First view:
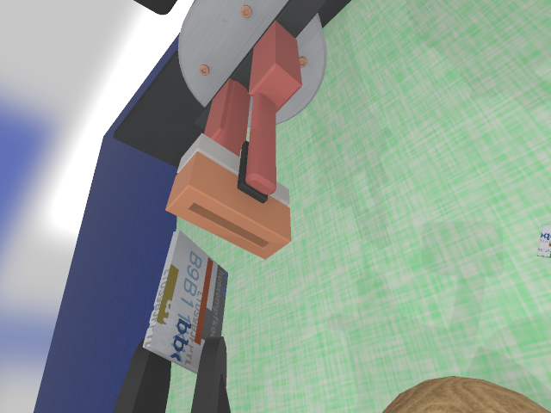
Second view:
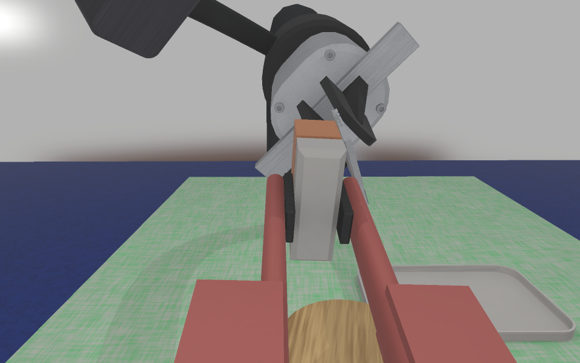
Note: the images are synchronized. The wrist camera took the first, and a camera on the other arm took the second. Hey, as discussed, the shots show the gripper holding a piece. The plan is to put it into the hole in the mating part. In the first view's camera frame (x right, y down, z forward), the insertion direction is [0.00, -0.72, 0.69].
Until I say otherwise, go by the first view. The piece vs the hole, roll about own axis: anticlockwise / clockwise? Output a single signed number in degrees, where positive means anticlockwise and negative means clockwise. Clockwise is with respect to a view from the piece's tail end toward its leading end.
-22

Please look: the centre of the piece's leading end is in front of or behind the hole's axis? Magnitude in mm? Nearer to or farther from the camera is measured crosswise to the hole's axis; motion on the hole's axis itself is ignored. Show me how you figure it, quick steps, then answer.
The first view: leading end at x=203, y=253, hole at x=231, y=227
The second view: leading end at x=357, y=174, hole at x=310, y=171
Let g be the gap along the axis, d the offset away from the first view's camera, and s the offset to the right in the first view
s ≈ -6.8 mm
In the first view it looks 8.6 mm out along the axis: 0.76 g + 0.65 d + 0.03 s = 8.6
In the second view it looks -3.3 mm out along the axis: 0.44 g - 0.59 d - 0.67 s = -3.3
Solving: g = 0.1 mm, d = 13.4 mm
Final answer: 13.4 mm behind

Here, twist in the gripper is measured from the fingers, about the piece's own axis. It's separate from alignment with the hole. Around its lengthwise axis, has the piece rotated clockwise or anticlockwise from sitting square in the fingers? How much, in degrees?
28° anticlockwise

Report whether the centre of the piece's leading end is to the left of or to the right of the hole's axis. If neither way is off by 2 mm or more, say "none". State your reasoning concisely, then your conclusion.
Leading end at x=203, y=253, hole at x=231, y=227
Gap along the axis ≈ 0.2 mm
Pushed straight in, it lands at x=203, y=253
Its miss has a component of 24.0 px to the left
Scale that way ≈ 3.55 px/mm
Offset = 24.0 / 3.55 = 6.8 mm
Final answer: Left

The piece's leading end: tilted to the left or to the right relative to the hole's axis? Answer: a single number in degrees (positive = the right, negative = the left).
0
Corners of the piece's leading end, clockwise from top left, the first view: x=173, y=231, x=179, y=229, x=228, y=272, x=222, y=274
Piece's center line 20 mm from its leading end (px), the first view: x=191, y=316
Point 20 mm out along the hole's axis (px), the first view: x=223, y=292
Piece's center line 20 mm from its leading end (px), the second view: x=347, y=149
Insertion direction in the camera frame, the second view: [0.03, 0.46, -0.89]
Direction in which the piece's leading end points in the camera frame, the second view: [0.03, 0.46, -0.89]
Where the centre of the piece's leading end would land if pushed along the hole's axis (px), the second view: x=357, y=174

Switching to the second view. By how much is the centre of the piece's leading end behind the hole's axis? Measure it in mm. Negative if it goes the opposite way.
5.6

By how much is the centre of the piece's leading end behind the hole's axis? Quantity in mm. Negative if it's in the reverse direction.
5.6
